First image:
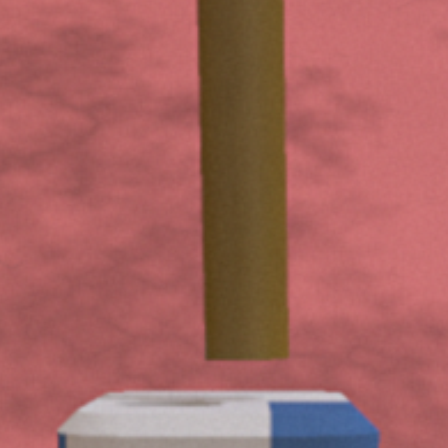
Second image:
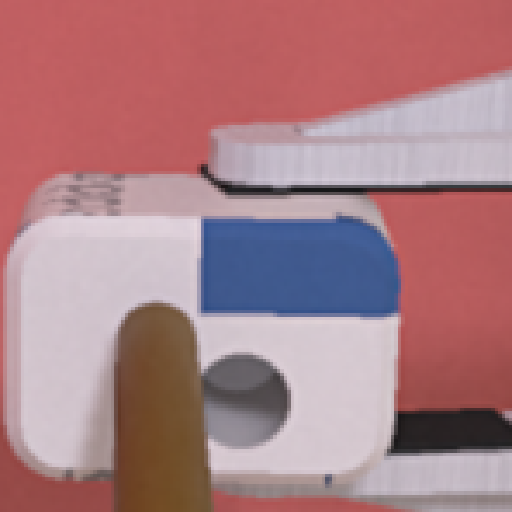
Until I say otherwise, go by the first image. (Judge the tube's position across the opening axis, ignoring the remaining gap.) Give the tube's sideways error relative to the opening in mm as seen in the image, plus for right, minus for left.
+6 mm
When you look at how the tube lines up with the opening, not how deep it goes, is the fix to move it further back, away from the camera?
No
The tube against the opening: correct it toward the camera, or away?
toward the camera
